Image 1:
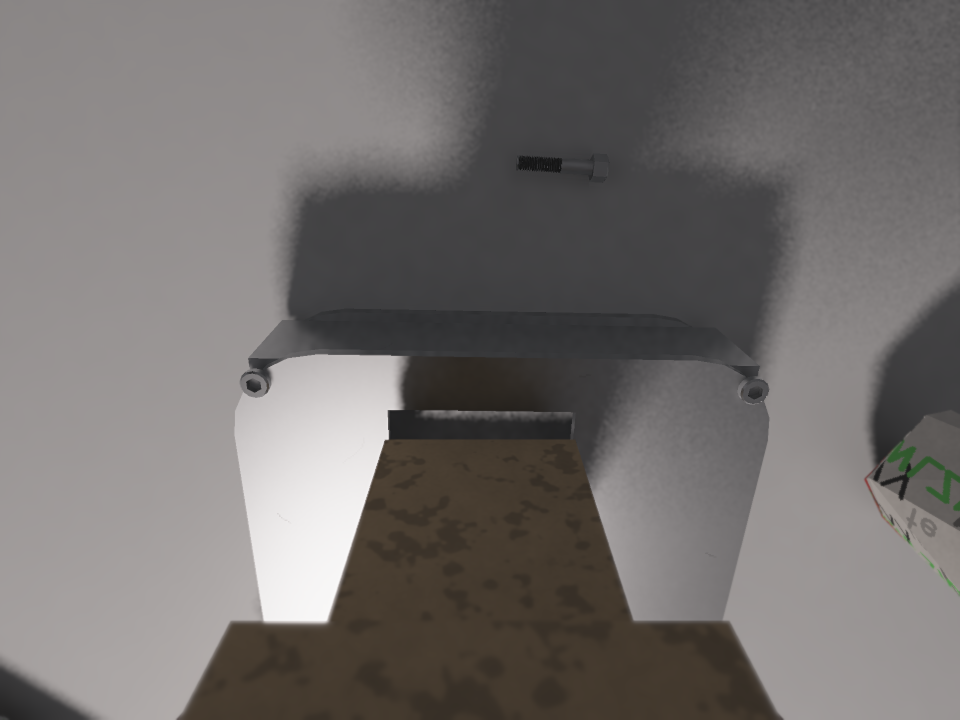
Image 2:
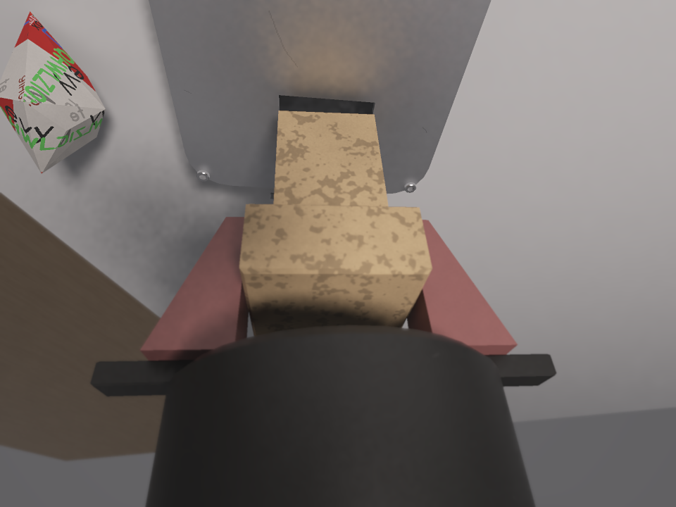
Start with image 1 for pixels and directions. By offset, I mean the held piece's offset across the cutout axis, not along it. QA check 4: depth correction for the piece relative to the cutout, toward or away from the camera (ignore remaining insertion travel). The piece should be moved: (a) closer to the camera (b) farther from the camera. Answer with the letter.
a
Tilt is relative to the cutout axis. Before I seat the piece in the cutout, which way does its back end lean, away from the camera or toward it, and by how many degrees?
Toward the camera, by 3 degrees.
